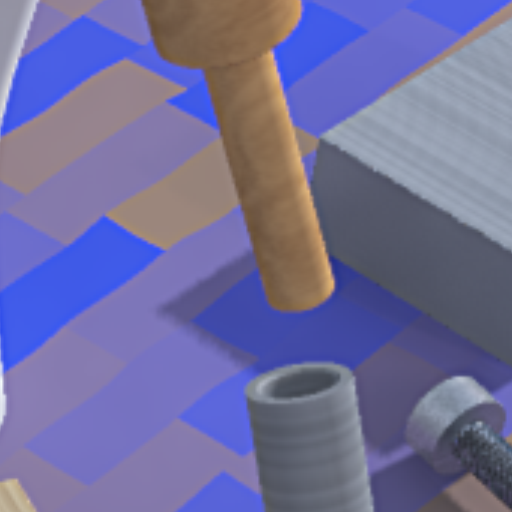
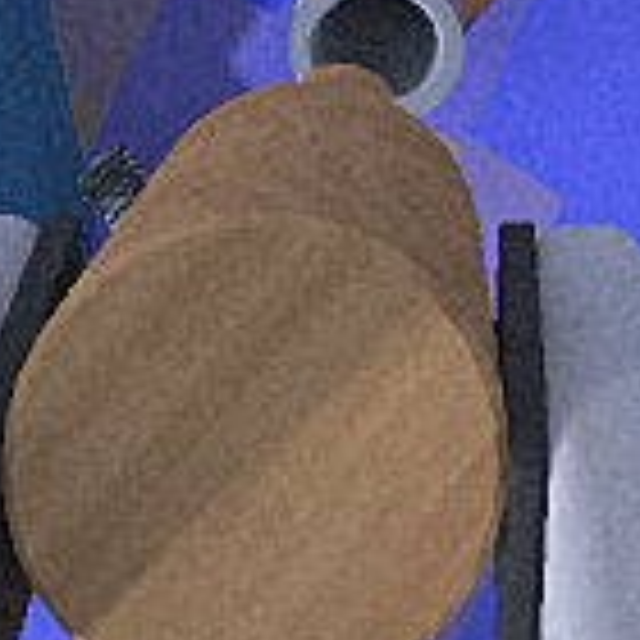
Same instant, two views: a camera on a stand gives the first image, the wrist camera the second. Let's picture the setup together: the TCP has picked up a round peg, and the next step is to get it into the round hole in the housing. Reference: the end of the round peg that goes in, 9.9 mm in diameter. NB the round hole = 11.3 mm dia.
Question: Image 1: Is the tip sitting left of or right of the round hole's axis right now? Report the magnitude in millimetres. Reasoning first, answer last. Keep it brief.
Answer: Tip at [300, 291], round hole at [298, 382]
Gap along the axis ≈ 14.2 mm
Pushed straight in, it lands at [314, 381]
Its miss has a component of 16.0 px right
Scale that way ≈ 6.92 px/mm
Offset = 16.0 / 6.92 = 2.3 mm
Answer: 2.3 mm right

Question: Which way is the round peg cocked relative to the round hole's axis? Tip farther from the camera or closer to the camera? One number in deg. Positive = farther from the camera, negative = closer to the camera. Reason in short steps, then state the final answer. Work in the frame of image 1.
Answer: If it were straight, the round peg would be seen about 71° from end-on
It's seen about 54° from end-on
Its back end leans 71 - 54 = 17° closer to the camera, so its tip points farther from the camera
Answer: +17

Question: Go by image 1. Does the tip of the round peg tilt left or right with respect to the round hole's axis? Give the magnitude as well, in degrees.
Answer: 5° right
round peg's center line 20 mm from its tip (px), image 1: [270, 180]
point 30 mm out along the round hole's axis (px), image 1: [268, 190]
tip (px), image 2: [341, 121]
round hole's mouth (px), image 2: [376, 48]
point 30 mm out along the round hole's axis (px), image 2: [360, 216]
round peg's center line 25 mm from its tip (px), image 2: [327, 180]
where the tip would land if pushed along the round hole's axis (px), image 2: [350, 49]

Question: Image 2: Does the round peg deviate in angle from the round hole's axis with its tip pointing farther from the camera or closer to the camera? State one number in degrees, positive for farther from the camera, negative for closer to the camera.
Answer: +18
